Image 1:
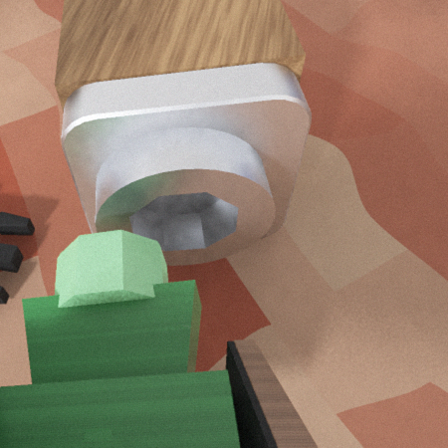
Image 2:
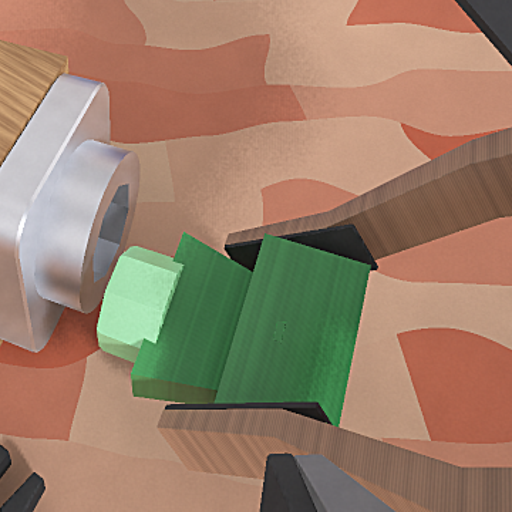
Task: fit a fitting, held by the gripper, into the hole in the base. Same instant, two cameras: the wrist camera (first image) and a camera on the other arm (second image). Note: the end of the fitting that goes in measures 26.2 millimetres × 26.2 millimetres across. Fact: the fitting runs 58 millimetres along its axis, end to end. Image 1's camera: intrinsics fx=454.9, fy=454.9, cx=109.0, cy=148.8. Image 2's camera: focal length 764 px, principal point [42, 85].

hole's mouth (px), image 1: [183, 224]
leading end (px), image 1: [112, 256]
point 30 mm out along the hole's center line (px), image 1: [198, 340]
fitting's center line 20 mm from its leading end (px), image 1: [113, 336]
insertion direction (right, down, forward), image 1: [0.00, -0.75, 0.66]
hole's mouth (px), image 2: [111, 231]
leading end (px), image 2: [115, 295]
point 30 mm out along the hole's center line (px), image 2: [215, 265]
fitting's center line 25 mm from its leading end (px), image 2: [207, 328]
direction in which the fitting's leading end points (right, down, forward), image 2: [-0.90, -0.24, 0.36]
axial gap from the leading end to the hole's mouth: 8.3 mm
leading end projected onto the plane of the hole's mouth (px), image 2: [86, 285]
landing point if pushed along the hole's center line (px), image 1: [112, 228]
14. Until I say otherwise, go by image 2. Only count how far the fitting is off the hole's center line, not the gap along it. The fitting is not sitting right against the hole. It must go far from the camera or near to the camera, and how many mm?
Far from the camera, by 10.5 mm.
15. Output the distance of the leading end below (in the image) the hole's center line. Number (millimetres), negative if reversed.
16.0
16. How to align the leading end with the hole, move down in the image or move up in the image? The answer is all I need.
up
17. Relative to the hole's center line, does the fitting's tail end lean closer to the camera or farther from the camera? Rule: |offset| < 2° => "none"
none
